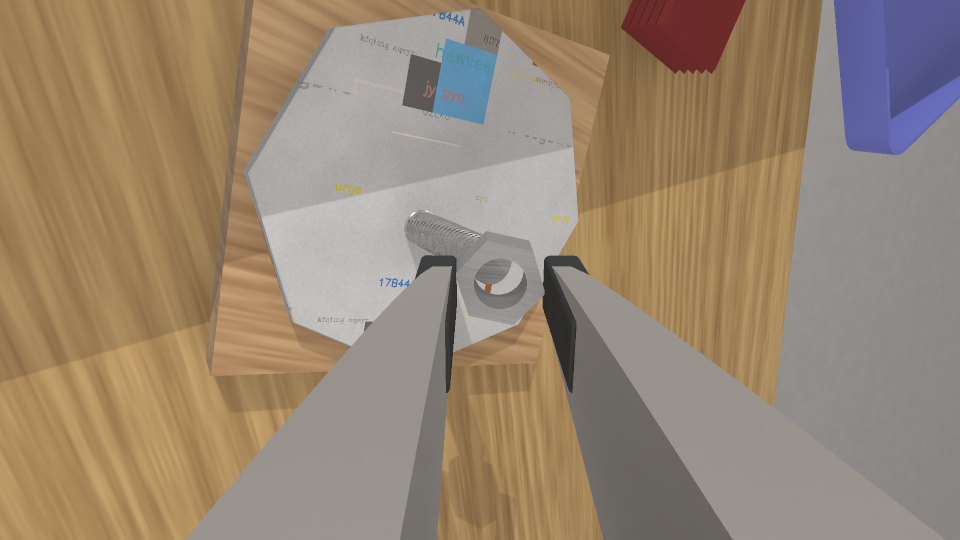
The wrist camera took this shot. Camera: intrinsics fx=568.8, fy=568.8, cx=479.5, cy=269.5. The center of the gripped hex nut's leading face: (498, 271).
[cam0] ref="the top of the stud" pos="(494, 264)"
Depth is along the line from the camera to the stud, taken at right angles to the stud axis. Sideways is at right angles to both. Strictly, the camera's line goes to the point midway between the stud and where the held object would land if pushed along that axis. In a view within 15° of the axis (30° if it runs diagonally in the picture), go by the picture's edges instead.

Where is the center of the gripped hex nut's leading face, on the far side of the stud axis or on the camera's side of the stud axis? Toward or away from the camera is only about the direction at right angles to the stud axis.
Camera's side
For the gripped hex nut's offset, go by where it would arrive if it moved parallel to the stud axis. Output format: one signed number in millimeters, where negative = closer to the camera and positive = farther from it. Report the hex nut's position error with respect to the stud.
-1.8
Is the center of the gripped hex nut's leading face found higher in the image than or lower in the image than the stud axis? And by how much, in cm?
Lower, 0.11 cm
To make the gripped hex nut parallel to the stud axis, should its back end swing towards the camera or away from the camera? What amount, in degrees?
Away, 27°
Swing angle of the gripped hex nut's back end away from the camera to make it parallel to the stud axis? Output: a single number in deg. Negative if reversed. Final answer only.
27
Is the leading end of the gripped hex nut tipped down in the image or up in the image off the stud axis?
Up
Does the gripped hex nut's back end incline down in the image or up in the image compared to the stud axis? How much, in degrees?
Down, 14°
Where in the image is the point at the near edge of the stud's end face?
(478, 256)
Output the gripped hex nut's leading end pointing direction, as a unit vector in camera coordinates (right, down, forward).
[-0.01, -0.30, 0.95]
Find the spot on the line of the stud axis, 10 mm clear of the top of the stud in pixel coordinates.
(515, 275)
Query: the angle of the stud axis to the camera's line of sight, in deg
37°
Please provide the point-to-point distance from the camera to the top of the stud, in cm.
15.1 cm
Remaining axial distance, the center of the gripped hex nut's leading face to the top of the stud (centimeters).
0.55 cm
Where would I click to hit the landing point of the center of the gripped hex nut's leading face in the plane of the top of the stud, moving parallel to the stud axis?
(487, 265)
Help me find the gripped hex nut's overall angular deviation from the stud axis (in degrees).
30°
